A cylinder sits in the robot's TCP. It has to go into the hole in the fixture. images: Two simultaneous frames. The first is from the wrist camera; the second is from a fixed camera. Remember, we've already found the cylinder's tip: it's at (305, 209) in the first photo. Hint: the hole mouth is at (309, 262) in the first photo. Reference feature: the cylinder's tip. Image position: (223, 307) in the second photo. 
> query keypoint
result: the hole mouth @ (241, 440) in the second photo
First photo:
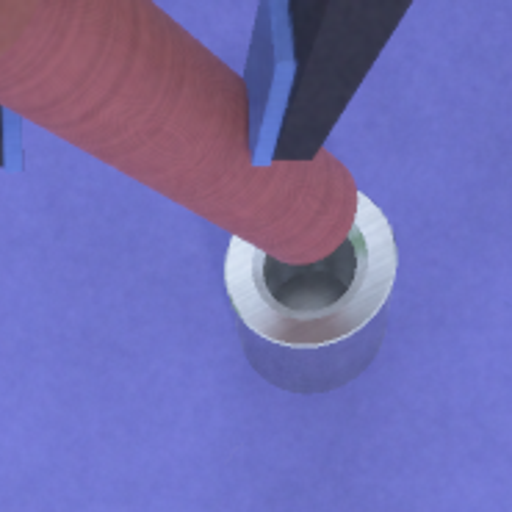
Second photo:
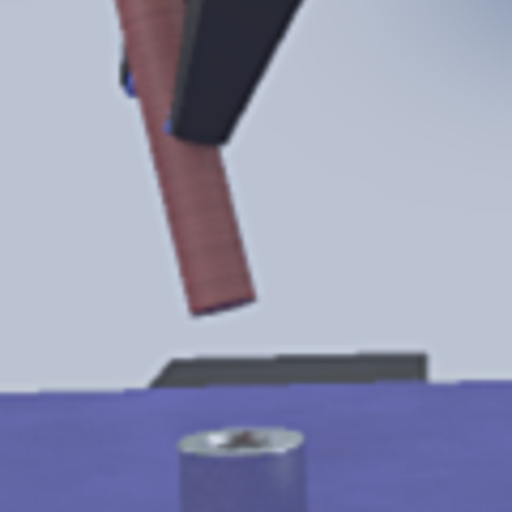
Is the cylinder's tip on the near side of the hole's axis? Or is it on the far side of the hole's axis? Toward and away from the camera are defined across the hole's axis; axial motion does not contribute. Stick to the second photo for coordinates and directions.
near side
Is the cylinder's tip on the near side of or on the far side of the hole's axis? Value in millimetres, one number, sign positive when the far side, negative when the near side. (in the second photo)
-1
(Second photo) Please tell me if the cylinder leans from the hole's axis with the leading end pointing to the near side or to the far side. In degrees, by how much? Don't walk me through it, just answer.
near side, 17°
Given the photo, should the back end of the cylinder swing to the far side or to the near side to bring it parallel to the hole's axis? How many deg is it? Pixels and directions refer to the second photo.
near side, 17°
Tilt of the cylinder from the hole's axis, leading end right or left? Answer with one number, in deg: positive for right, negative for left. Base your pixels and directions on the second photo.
+11
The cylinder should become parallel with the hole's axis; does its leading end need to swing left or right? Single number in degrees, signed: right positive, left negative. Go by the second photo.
-11
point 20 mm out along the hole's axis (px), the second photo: (237, 358)
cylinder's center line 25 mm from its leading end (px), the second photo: (199, 208)
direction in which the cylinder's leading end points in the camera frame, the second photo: [0.24, 0.96, -0.14]
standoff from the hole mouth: 33 mm
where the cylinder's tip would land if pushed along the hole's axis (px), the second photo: (229, 441)
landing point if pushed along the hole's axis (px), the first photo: (308, 278)
